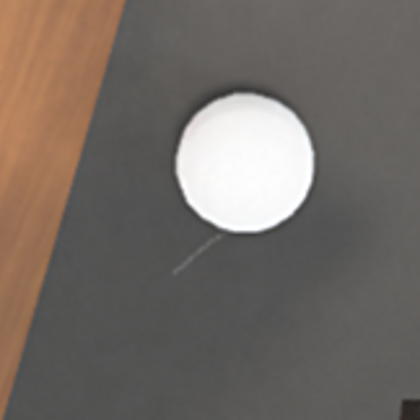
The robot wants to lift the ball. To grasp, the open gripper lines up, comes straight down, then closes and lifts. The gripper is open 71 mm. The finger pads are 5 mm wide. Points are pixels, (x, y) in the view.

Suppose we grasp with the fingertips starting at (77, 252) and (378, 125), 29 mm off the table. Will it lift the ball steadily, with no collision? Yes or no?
No
